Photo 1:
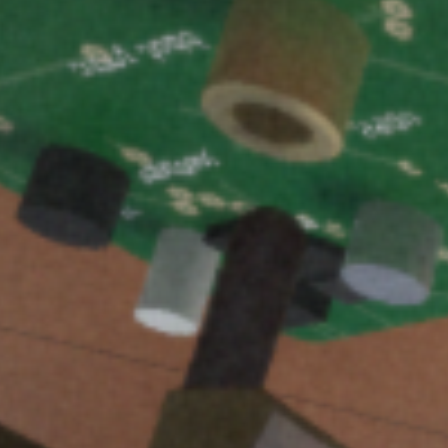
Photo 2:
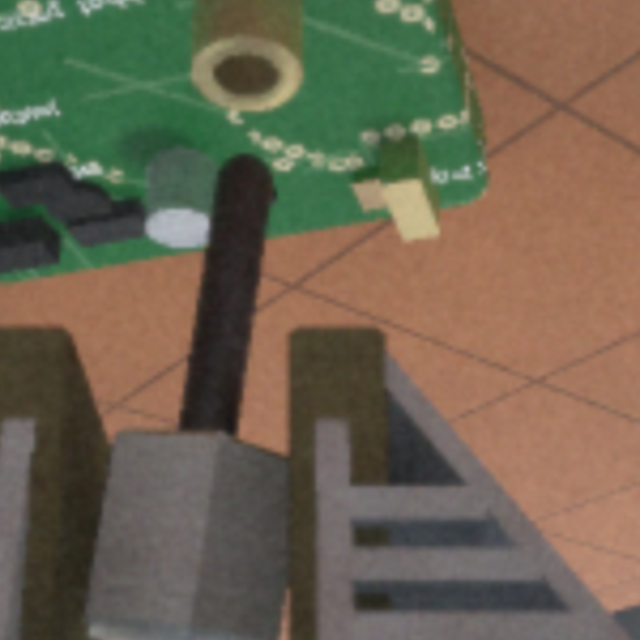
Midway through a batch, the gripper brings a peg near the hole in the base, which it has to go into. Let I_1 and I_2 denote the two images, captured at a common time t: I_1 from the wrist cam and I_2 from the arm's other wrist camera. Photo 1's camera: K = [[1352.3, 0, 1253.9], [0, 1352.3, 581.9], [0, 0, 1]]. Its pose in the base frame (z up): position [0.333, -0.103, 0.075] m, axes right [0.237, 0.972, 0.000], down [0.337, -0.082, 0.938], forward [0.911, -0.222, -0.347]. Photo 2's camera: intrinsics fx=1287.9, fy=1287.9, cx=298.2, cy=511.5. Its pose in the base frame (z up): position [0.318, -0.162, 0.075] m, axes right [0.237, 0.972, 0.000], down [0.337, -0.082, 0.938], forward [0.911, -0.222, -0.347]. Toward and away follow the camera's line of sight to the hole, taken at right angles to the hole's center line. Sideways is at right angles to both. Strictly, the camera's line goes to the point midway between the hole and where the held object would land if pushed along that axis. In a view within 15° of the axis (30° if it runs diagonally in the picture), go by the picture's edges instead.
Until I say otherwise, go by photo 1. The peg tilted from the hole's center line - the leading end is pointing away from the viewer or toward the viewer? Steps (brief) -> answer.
Leading end at (279, 210)
10 mm back along its center line: (235, 349)
If it were straight, that would be at (240, 341)
The difference has a component of 11.3 px away from the viewer
At about 6.29 px/mm, that's 11.3 / 6.29 = 1.8 mm
Its tail end leans asin(1.8 / 10) = 10° that way, so its leading end points toward the viewer
Answer: toward

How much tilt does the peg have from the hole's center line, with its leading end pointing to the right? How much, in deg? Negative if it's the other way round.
1

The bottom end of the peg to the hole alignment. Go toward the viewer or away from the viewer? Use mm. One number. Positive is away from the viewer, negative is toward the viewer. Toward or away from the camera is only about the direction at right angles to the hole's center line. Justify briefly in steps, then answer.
Photo 1: leading end at (279, 210), hole at (271, 128)
Photo 2: leading end at (248, 157), hole at (246, 80)
Let g be the gap along the axis, d the offset away from photo 1's camera, and s the offset to the right in photo 1
s ≈ 1.6 mm
In photo 1 it looks 4.9 mm out along the axis: 0.86 g + 0.52 d = 4.9
In photo 2 it looks 0.2 mm across the axis (right is positive): -0.62 d + 0.79 s = 0.2
Solving: g = 4.7 mm, d = 1.7 mm
Answer: -1.7
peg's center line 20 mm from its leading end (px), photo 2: (207, 430)
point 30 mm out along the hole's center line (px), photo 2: (239, 482)
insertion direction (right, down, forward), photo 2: [0.00, -0.94, 0.35]
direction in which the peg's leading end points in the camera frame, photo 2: [0.13, -0.97, 0.22]
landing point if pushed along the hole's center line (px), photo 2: (249, 101)
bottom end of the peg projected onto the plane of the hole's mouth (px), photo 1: (296, 151)
